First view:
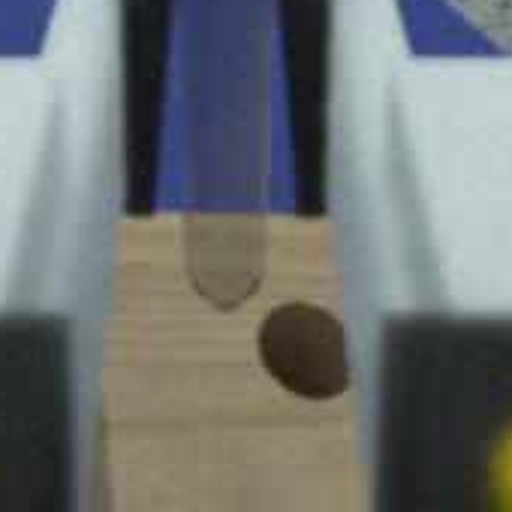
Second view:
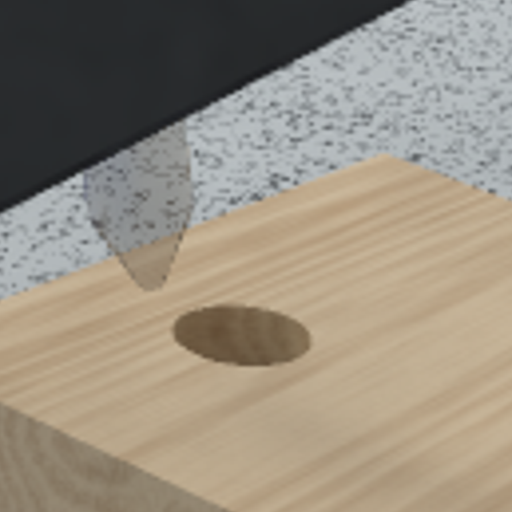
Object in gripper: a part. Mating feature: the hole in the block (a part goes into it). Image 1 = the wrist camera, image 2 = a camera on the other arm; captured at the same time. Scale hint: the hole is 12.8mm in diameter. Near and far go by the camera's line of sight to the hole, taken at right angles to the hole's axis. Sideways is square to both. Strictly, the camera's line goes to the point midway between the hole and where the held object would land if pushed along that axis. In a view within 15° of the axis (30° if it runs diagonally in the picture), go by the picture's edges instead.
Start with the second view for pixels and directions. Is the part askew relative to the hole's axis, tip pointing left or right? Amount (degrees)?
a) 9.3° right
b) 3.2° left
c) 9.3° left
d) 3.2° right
a

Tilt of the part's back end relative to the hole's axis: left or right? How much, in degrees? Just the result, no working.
left, 9.3°

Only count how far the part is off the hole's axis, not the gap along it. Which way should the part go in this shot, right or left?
It should go right.

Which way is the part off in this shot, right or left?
It's off to the left.

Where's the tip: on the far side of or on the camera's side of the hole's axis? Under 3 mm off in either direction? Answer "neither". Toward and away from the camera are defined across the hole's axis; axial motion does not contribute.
camera's side

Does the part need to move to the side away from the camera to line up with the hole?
Yes

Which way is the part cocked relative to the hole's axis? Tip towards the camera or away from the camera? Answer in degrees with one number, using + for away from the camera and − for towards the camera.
12.6
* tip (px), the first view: [225, 304]
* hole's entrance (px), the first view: [308, 349]
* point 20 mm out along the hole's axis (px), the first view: [361, 252]
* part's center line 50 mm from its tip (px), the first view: [225, 8]
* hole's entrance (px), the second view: [242, 335]
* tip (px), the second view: [151, 283]
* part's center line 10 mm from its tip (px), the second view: [138, 188]
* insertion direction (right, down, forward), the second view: [-0.13, 0.89, 0.43]
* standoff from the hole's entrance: 8.9 mm
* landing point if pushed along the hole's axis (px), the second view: [143, 374]
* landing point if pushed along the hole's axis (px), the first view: [206, 346]

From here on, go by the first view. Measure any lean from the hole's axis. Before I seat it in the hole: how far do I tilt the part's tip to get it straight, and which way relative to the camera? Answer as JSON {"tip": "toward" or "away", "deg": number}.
{"tip": "toward", "deg": 9.5}

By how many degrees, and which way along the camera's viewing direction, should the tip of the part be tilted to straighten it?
9.5° toward the camera

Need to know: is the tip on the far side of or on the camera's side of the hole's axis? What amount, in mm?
camera's side, 7.1 mm

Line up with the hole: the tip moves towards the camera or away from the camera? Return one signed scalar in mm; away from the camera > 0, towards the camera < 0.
7.1
